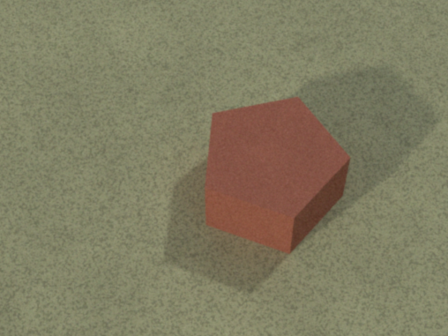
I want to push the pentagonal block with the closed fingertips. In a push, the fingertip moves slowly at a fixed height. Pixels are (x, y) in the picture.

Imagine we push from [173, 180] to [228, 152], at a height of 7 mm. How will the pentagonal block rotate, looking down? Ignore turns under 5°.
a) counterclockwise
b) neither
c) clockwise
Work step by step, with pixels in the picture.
In the picture, it goes mostly right.
The center of mass is at [270, 172]. Projected to the push's height, it's at [269, 183].
The push's line passes above the center of mass.
Pushing right, above the center of mass, turns it clockwise.
Answer: c
